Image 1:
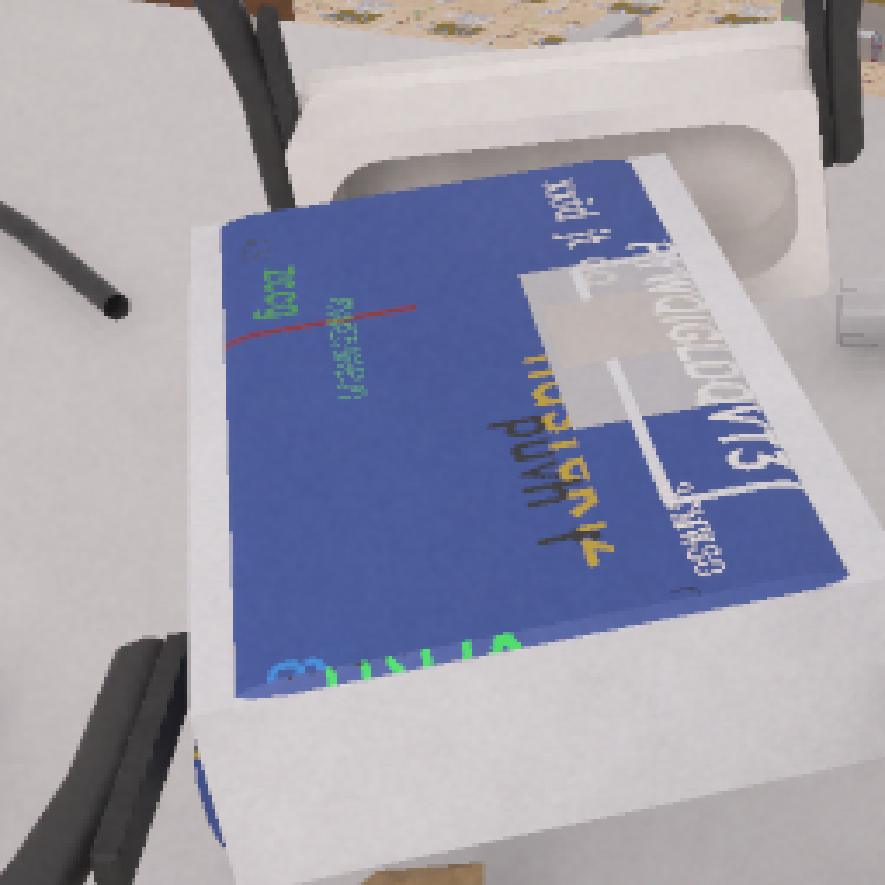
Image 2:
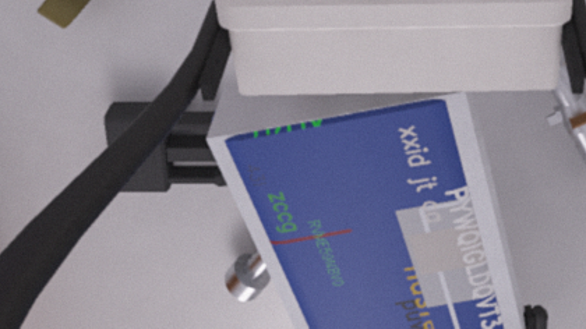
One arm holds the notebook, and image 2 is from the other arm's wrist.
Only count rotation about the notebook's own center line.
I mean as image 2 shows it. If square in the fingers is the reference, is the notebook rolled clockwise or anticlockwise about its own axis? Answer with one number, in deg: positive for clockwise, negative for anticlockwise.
5
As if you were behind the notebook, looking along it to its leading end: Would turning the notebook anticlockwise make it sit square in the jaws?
no
